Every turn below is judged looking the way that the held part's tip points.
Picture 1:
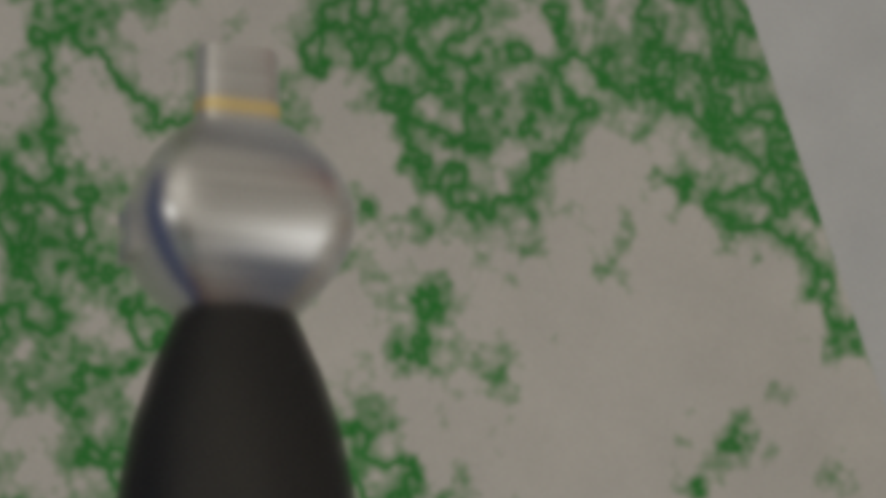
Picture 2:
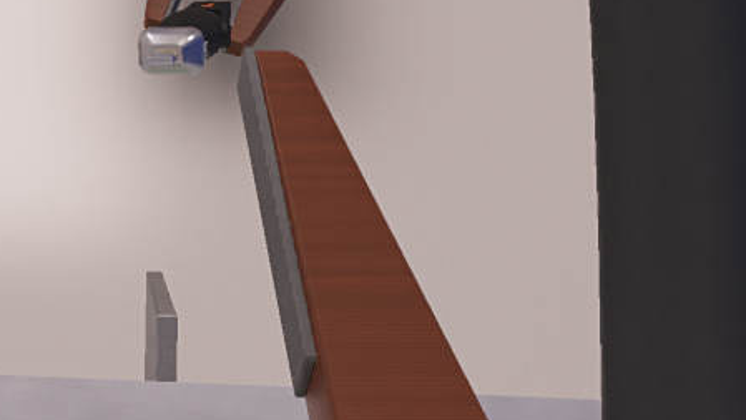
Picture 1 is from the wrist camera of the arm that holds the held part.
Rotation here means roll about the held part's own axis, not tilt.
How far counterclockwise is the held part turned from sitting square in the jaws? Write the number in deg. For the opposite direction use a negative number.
-15.2

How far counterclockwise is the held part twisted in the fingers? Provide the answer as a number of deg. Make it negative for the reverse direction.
-15.2
